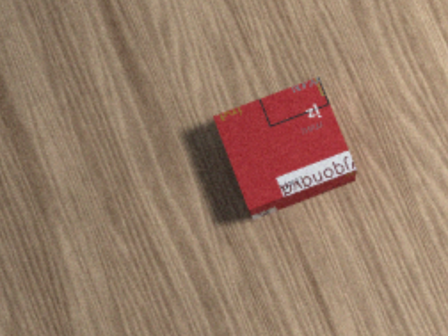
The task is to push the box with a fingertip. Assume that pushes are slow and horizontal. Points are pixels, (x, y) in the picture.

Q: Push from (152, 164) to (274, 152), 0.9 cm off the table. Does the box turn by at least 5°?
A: No.
